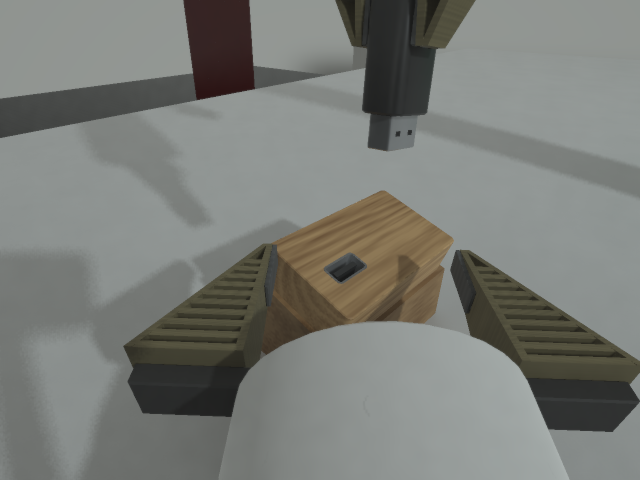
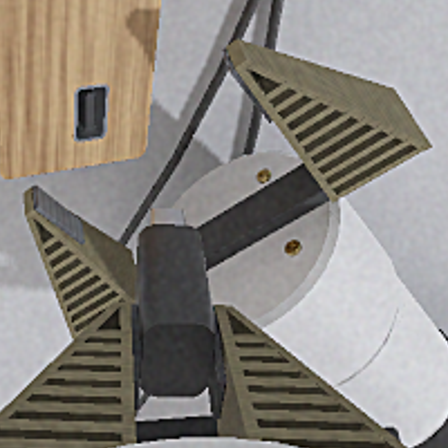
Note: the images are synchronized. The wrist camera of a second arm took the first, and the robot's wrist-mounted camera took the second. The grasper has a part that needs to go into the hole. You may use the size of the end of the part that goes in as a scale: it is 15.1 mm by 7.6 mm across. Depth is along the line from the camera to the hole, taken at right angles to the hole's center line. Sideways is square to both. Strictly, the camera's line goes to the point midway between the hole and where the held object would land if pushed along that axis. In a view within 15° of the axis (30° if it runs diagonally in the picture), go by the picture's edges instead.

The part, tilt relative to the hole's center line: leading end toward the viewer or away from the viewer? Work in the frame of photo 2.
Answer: away
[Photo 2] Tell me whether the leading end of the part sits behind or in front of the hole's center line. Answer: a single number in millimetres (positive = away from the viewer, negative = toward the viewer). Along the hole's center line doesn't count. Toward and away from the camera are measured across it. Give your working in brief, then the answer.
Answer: Photo 2: leading end at (164, 236), hole at (91, 113)
Photo 1: leading end at (390, 147), hole at (345, 267)
Let g be the gap along the axis, d the offset away from photo 2's camera, and s the offset to the right in photo 2
s ≈ -0.5 mm
In photo 2 it looks 32.1 mm out along the axis: 0.59 g + 0.81 d = 32.1
In photo 1 it looks 38.5 mm out along the axis: 0.73 g - 0.68 d + 0.03 s = 38.5
Solving: g = 53.4 mm, d = 0.7 mm
Final answer: +0.7
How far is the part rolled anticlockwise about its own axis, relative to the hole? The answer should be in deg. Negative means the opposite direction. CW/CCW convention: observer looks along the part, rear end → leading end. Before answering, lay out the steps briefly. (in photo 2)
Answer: Across its leading end, its midline runs from (148, 235) to (181, 236)
Matched to the hole, that would run from (148, 235) to (181, 236)
So it's rolled about 0°
Final answer: 0
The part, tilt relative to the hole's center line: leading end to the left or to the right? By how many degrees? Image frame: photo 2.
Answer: right, 14°
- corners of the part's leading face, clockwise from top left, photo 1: (366, 147), (393, 143), (414, 147), (388, 151)
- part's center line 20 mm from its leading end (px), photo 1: (399, 75)
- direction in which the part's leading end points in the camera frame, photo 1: [-0.05, 0.93, 0.38]
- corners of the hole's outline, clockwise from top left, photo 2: (77, 90), (106, 86), (103, 135), (76, 140)
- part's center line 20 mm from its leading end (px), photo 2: (169, 289)
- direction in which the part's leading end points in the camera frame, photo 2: [0.03, -0.61, 0.79]
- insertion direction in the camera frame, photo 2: [-0.32, -0.68, 0.66]
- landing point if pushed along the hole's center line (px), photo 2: (90, 116)
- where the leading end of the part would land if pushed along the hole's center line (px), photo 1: (344, 268)
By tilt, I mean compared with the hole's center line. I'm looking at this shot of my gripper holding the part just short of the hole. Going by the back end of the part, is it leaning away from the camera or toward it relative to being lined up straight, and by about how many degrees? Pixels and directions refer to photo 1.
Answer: Away from the camera, 16°
